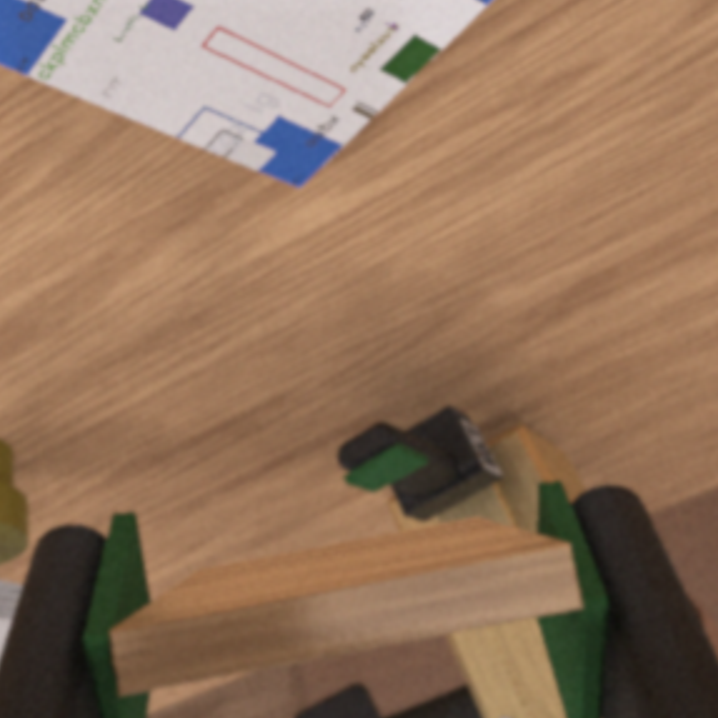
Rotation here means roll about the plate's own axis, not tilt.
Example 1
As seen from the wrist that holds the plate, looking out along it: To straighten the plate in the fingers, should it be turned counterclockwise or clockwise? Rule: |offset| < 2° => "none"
Clockwise
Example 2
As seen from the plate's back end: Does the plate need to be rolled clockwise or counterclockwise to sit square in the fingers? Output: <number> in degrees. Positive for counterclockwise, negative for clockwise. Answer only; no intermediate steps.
-6
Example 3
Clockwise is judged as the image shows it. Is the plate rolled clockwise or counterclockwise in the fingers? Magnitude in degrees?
Counterclockwise, 6°
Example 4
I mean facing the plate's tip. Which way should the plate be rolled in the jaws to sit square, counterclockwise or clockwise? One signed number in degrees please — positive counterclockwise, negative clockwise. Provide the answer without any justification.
+6
